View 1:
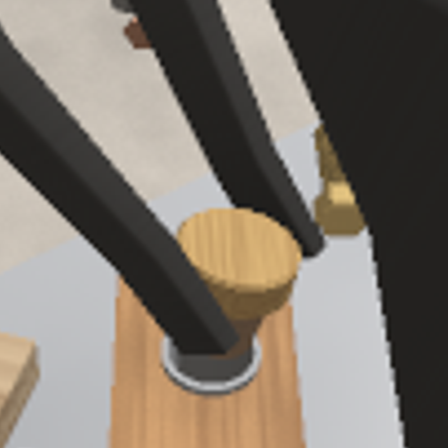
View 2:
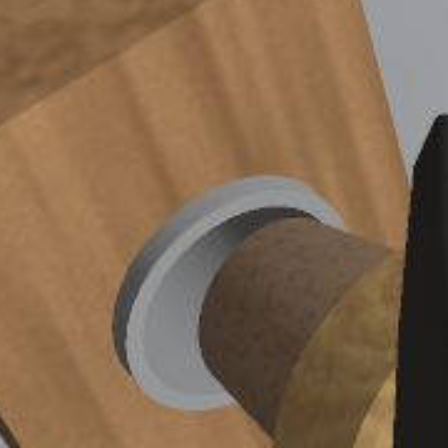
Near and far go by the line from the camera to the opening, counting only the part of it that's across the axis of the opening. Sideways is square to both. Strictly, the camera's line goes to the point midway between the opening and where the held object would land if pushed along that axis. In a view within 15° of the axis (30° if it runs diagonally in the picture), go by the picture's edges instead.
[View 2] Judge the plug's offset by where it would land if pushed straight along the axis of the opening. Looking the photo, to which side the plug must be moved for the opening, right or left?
Left
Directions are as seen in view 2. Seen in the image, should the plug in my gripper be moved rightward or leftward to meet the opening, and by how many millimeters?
Leftward, 2.0 mm
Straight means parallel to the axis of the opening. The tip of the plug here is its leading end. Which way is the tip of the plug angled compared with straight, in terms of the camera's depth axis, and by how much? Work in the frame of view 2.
Away from the camera, 4°
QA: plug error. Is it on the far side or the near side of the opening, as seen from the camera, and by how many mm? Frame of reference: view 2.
Near side, 1.3 mm
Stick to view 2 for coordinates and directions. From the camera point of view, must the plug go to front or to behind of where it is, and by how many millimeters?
To behind, 1.3 mm
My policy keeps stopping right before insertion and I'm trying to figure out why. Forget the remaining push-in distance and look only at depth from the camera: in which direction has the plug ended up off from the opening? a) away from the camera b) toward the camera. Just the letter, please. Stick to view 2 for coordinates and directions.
b
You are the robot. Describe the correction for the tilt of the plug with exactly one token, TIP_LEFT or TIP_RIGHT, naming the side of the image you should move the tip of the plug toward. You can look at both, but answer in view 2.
TIP_RIGHT
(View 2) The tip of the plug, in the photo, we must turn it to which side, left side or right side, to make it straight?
right
